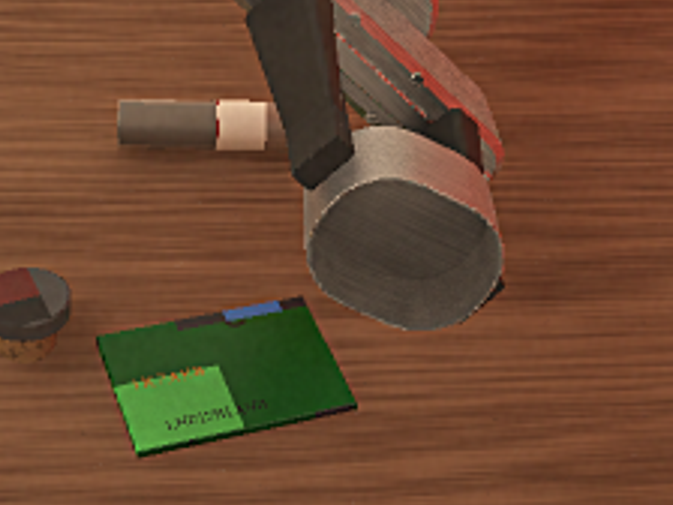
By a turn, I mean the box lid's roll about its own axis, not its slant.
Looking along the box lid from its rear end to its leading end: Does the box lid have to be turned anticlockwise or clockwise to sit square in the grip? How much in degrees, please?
Anticlockwise, 17°
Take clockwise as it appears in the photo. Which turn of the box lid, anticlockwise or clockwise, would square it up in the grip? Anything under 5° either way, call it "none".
Clockwise
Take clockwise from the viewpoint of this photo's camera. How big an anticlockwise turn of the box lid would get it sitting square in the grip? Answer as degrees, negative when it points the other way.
-17
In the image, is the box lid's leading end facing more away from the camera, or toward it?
Toward
